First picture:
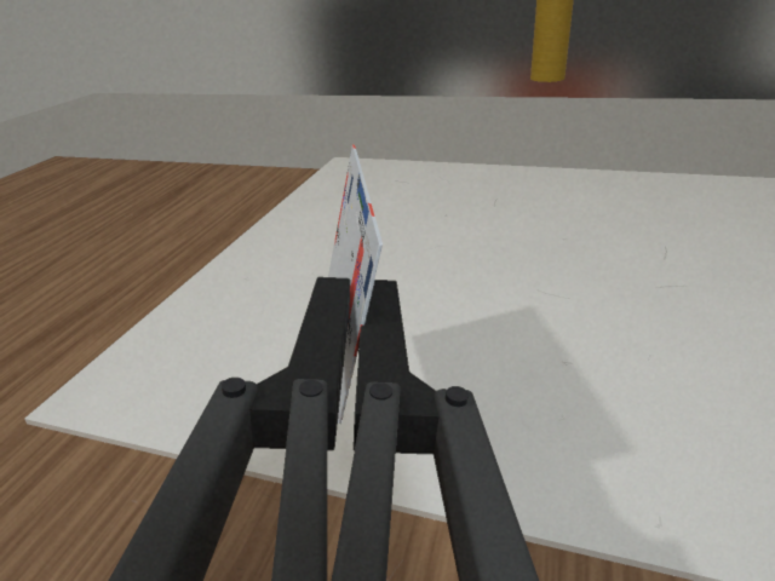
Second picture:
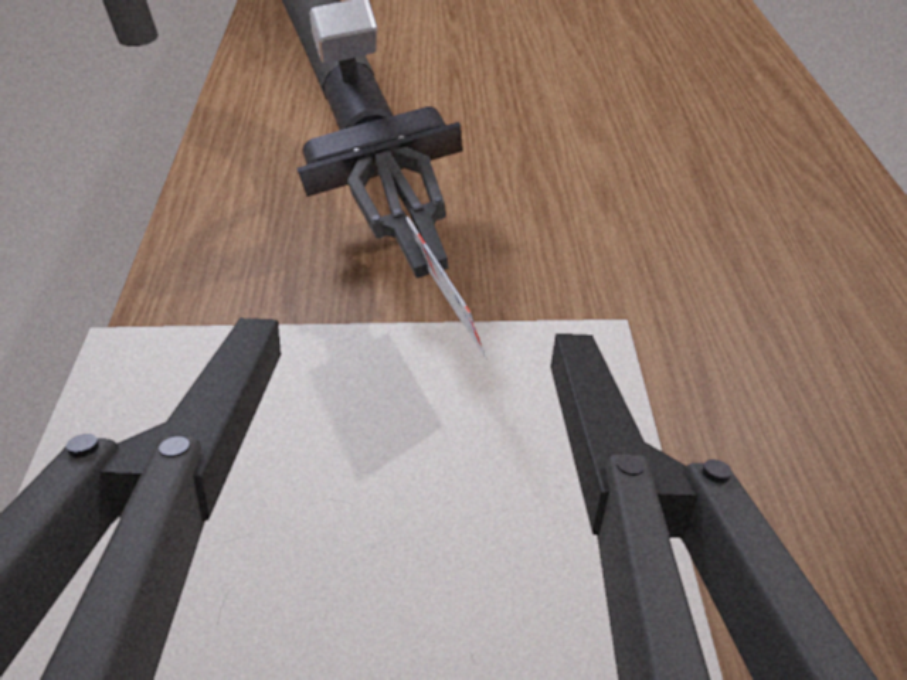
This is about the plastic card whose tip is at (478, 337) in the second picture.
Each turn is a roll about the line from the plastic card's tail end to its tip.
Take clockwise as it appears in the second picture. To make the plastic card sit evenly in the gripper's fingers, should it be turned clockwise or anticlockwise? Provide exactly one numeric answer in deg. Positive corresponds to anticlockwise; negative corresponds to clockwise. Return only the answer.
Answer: -9
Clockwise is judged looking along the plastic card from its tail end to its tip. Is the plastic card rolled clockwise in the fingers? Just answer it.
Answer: Yes
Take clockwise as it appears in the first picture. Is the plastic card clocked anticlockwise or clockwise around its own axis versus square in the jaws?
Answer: Clockwise
